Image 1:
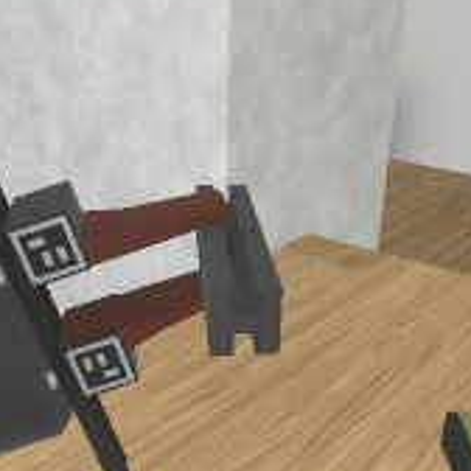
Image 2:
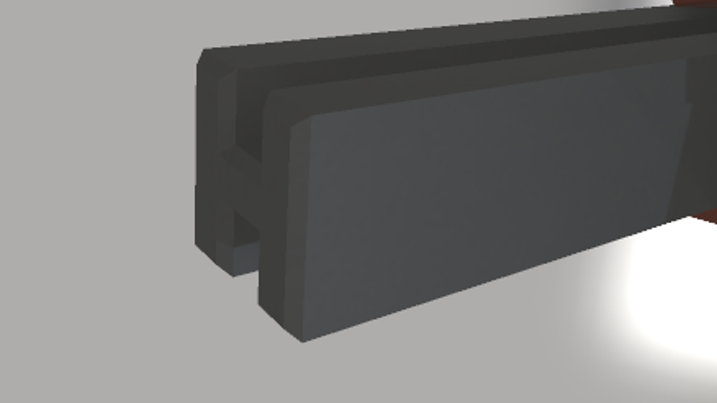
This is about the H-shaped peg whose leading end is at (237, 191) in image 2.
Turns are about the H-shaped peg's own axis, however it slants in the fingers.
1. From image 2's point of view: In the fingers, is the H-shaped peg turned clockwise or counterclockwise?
clockwise
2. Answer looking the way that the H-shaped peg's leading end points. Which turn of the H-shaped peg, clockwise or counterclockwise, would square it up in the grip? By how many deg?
clockwise, 18°
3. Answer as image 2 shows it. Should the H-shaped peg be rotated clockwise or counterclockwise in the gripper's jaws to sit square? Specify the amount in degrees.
counterclockwise, 18°
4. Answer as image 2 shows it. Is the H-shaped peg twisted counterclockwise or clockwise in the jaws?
clockwise
